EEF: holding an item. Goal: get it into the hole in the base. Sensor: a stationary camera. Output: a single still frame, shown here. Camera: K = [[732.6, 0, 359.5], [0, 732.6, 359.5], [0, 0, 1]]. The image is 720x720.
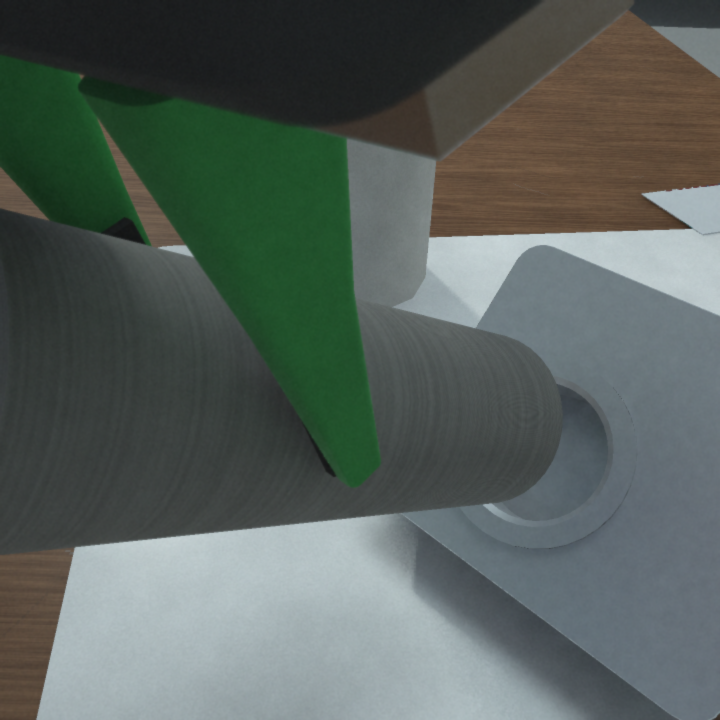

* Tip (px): (482, 417)
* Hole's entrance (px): (533, 448)
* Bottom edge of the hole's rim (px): (538, 520)
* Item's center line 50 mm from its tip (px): (333, 406)
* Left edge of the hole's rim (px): (467, 454)
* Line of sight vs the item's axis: 30°
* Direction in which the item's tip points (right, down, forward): [0.64, 0.10, 0.77]
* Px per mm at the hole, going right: 3.7
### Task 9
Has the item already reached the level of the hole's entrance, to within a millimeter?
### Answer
No
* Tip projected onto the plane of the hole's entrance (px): (533, 449)
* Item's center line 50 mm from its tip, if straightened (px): (381, 354)
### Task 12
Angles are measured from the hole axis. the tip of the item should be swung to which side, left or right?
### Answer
left
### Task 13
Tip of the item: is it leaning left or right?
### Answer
Right.
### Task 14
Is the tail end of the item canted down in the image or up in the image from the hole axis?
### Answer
Down
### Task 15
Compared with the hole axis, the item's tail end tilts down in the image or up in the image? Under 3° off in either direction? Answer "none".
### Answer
Down
